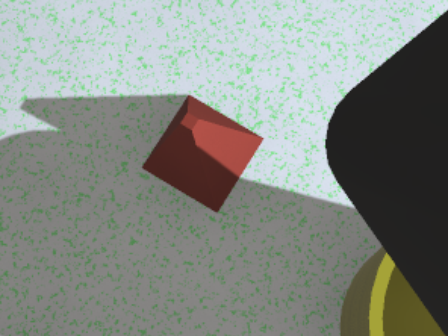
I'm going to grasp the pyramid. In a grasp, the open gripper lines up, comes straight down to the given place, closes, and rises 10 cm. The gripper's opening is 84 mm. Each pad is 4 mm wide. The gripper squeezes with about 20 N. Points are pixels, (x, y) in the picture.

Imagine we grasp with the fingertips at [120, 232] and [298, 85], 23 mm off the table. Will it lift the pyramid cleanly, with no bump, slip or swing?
No.
